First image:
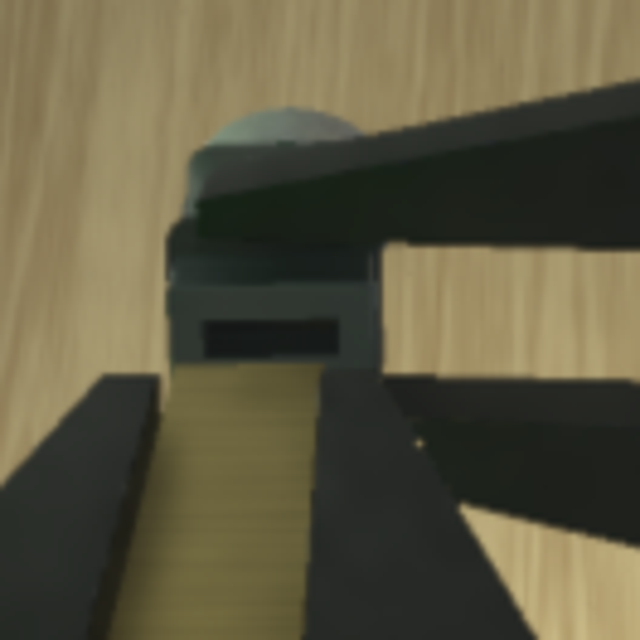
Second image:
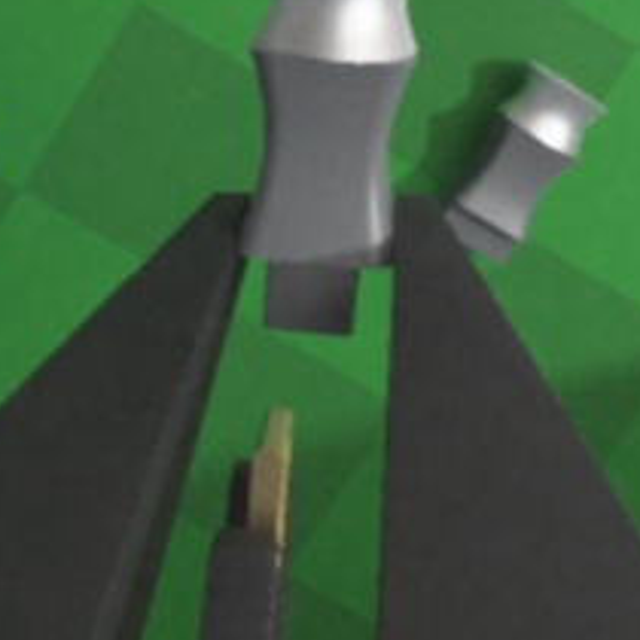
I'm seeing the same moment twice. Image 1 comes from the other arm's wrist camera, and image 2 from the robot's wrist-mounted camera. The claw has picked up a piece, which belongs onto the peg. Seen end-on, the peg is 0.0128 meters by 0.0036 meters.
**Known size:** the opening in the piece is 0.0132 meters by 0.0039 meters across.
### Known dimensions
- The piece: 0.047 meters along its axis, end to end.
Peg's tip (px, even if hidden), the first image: [250, 379]
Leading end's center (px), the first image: [270, 338]
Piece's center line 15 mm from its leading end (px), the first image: [278, 282]
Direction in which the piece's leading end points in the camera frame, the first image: [-0.02, 0.29, -0.96]
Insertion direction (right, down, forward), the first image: [-0.02, 0.29, -0.96]
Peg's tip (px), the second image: [274, 428]
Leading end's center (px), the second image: [313, 301]
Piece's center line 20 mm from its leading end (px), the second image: [326, 147]
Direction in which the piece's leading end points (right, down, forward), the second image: [-0.09, 0.98, 0.17]
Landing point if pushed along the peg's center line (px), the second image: [301, 433]
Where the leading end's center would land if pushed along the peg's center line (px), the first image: [260, 417]
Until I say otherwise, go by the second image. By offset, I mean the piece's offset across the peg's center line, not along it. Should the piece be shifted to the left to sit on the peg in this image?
Yes
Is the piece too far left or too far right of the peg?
right
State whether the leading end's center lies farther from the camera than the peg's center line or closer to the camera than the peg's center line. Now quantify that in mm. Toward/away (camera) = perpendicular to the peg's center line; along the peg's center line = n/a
0.9 mm closer
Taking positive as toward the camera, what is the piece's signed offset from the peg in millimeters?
+0.9 mm
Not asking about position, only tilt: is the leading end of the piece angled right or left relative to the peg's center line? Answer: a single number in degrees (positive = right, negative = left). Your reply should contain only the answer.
0
